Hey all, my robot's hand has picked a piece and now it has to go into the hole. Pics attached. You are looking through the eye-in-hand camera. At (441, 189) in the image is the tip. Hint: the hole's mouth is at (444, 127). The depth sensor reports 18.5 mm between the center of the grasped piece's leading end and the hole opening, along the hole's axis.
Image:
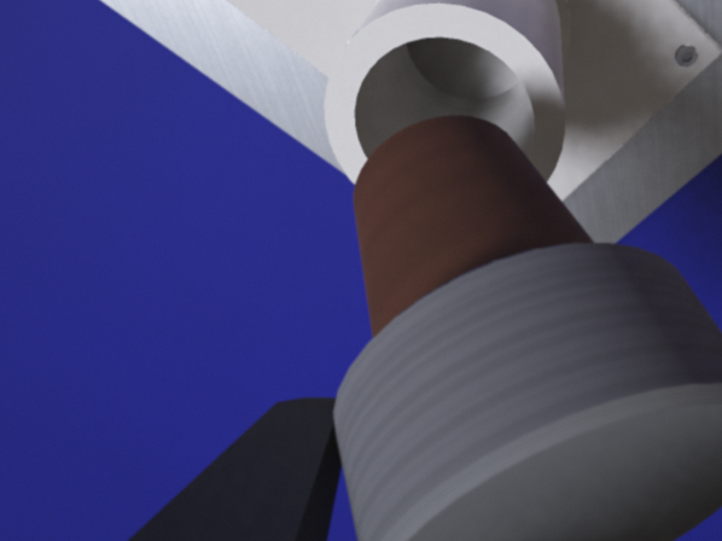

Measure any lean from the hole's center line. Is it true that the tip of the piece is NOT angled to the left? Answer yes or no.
no
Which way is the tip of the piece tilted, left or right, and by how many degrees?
Left, 25 degrees
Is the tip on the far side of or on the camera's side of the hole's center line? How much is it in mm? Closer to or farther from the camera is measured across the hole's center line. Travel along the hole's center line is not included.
0.6 mm to the camera's side
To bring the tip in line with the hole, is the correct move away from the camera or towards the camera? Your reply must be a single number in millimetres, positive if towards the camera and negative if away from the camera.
-0.6
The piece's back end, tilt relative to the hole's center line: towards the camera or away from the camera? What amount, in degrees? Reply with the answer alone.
5° away
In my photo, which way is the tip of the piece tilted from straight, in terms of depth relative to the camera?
Toward the camera
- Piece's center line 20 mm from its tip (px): (492, 309)
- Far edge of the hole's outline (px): (424, 201)
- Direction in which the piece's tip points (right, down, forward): [-0.33, -0.70, 0.64]
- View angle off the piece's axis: 43°
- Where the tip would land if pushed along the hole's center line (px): (457, 127)
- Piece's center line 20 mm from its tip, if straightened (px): (415, 287)
